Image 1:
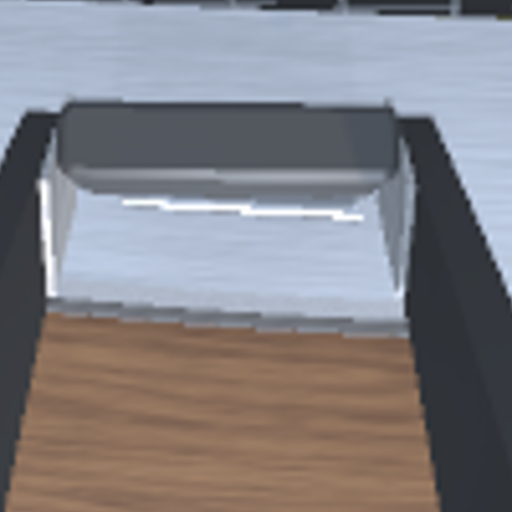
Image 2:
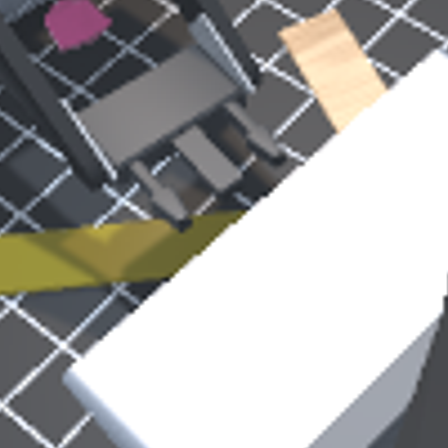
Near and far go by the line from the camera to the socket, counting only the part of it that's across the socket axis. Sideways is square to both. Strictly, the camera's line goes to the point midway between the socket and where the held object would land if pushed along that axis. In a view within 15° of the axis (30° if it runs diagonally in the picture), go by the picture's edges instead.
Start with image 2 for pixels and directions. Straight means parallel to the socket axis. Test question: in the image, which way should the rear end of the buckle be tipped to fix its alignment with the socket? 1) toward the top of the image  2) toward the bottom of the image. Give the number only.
2

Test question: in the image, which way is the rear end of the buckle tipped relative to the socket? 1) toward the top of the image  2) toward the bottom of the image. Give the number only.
1

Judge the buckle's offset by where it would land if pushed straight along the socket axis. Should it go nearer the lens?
No
